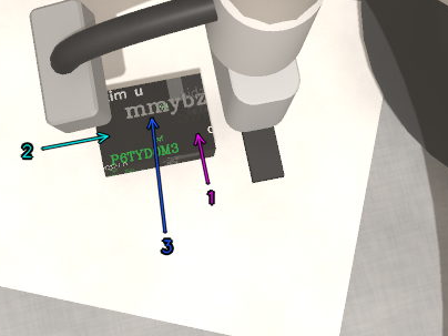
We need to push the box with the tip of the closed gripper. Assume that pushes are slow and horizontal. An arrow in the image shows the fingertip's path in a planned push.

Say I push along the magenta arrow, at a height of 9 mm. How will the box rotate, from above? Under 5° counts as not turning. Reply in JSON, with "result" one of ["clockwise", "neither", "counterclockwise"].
{"result": "counterclockwise"}
